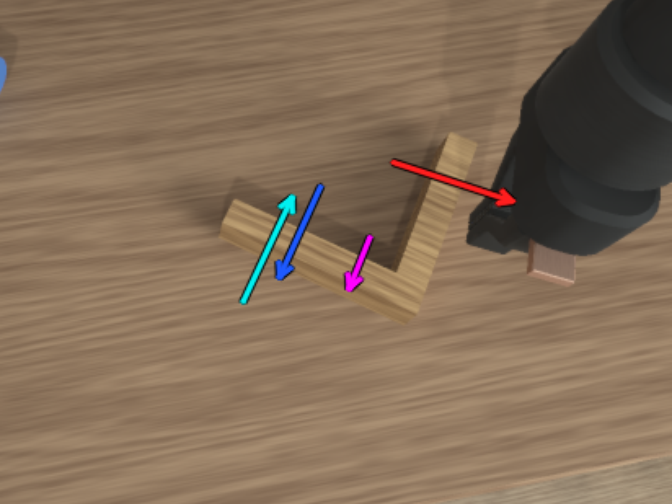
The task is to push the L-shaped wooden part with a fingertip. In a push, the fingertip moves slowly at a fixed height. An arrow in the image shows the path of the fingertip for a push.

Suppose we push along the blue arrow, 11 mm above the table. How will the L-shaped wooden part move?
It slides, and turns counterclockwise by about 20° (seen from above).
